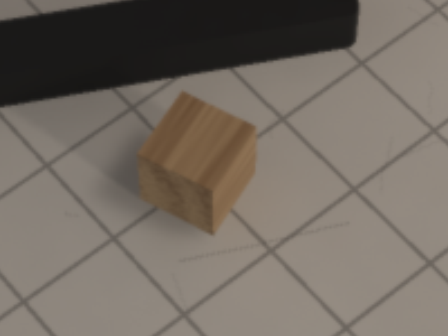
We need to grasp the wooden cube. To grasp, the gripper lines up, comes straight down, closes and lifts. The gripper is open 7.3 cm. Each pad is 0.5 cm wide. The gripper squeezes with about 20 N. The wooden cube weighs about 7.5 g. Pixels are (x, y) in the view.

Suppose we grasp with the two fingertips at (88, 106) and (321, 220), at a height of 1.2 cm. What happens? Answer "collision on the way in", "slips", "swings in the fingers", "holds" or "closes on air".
holds
